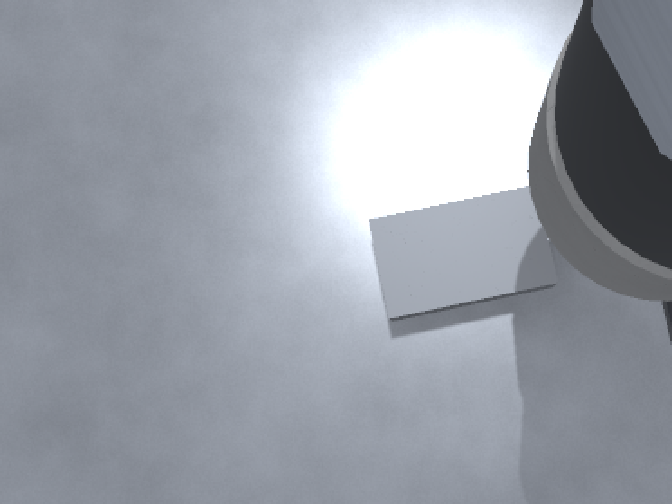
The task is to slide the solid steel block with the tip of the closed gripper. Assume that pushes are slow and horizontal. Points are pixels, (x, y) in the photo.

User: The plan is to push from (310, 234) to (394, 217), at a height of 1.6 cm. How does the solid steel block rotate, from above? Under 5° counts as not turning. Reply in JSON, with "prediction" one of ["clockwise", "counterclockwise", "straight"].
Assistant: {"prediction": "clockwise"}
